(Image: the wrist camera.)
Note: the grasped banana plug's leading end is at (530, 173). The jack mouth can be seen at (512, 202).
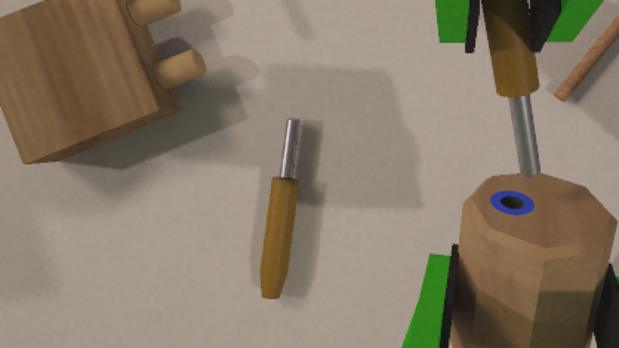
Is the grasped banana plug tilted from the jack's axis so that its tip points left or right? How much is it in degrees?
Right, 14.9 degrees
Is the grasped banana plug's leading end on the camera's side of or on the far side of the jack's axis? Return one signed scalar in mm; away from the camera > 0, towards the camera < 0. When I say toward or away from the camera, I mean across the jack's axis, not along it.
-0.4
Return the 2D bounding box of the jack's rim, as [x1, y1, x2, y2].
[500, 196, 524, 209]
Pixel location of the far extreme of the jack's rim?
(513, 196)
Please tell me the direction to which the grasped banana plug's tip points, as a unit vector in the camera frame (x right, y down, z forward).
[0.19, 0.91, 0.38]
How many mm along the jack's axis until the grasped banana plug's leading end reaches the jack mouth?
7.4 mm
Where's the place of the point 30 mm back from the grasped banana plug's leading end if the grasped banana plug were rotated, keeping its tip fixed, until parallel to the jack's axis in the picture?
(553, 23)
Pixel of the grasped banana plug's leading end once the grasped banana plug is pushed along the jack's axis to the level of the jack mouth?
(525, 206)
